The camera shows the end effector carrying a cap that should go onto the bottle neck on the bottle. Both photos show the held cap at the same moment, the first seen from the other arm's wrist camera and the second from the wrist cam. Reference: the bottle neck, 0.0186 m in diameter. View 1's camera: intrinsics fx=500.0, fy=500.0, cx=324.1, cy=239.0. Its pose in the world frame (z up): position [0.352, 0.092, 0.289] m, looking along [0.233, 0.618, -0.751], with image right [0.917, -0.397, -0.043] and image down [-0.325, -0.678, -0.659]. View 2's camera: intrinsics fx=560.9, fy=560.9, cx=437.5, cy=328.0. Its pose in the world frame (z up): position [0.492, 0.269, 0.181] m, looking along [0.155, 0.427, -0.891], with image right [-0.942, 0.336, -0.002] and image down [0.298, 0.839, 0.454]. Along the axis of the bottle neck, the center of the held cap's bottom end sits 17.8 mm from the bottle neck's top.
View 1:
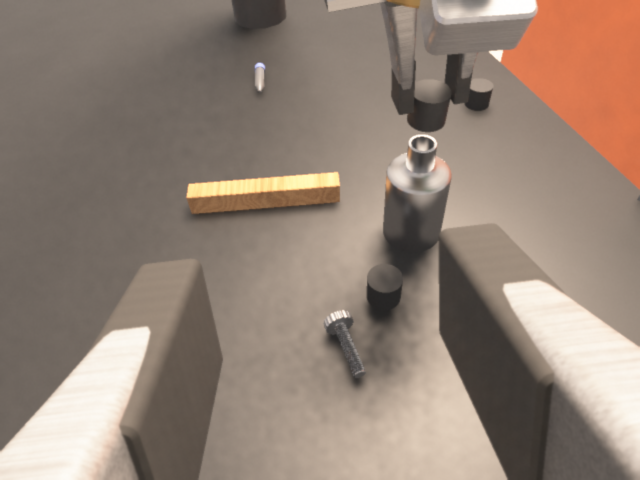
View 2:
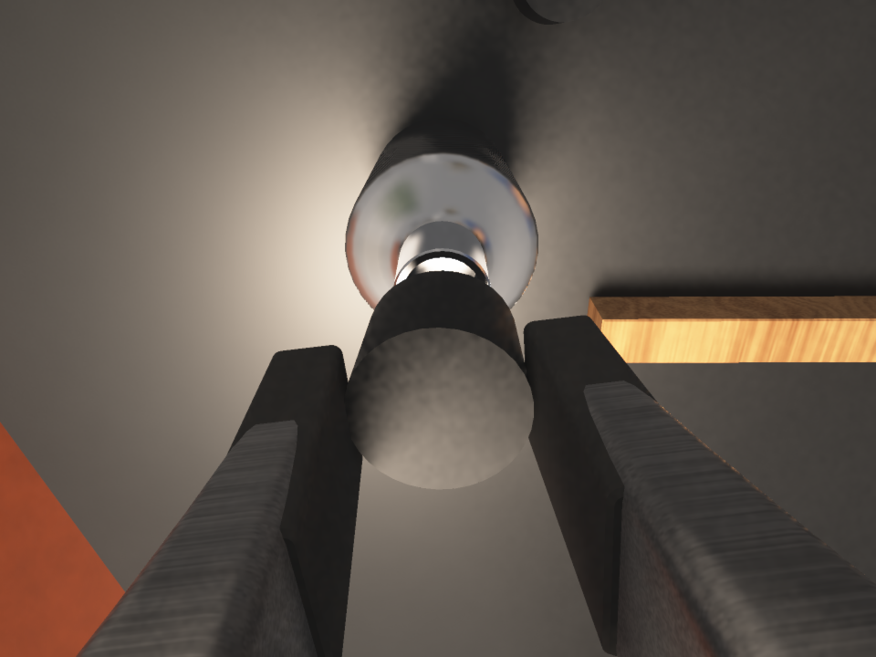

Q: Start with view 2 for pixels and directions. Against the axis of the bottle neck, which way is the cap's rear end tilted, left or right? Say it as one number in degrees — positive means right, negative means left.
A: -1

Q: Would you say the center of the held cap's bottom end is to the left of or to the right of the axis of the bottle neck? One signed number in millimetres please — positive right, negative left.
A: 0

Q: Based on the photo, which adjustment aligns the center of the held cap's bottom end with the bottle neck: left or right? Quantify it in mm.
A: 0 mm

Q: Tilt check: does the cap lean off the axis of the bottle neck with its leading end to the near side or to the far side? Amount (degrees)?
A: 3° to the far side

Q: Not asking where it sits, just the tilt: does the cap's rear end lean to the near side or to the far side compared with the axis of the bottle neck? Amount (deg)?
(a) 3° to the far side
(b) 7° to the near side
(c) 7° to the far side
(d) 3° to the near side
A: d

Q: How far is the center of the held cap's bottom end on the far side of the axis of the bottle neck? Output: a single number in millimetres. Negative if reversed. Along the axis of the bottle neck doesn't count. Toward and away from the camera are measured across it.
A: 0

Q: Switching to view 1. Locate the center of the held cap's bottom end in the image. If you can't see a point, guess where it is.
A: (425, 120)

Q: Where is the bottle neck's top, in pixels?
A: (422, 143)

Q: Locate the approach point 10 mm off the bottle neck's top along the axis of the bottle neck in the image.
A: (424, 130)

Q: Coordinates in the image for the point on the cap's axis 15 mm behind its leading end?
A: (429, 100)

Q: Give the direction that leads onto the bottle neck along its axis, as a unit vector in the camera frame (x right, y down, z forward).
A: [0.04, 0.66, 0.75]

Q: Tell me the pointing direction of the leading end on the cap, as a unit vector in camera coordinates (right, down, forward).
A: [0.01, 0.63, 0.78]

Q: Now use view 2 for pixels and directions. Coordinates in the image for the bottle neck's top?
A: (442, 296)

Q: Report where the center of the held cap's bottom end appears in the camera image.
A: (442, 340)

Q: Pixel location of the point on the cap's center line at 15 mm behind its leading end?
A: (439, 388)

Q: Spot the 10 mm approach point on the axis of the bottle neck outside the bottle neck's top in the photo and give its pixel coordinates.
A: (442, 319)

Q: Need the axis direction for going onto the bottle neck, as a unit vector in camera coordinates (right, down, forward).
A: [0.00, -0.45, 0.89]

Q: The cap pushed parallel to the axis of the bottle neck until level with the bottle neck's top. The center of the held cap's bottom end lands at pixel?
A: (441, 295)

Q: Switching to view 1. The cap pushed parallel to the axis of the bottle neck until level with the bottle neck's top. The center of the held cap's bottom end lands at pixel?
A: (422, 143)

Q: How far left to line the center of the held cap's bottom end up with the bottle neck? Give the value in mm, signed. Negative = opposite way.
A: 0
